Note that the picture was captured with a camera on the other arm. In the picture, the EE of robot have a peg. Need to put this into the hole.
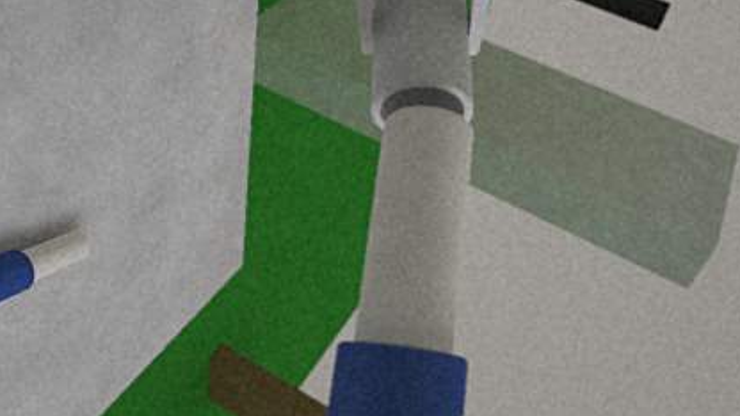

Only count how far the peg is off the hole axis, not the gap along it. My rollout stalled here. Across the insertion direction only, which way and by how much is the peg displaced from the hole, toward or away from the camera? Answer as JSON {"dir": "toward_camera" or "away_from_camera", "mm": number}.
{"dir": "toward_camera", "mm": 7.6}
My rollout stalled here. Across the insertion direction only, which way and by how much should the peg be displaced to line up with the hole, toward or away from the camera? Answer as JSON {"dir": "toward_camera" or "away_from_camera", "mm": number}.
{"dir": "away_from_camera", "mm": 7.6}
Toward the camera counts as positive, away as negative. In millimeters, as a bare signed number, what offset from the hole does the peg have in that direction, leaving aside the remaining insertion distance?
7.6
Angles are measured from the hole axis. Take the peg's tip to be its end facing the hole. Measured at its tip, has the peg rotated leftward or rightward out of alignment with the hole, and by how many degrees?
Rightward, 8°
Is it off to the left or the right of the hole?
right
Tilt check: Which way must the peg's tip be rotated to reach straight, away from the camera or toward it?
The tip must be rotated 13° away from the camera.
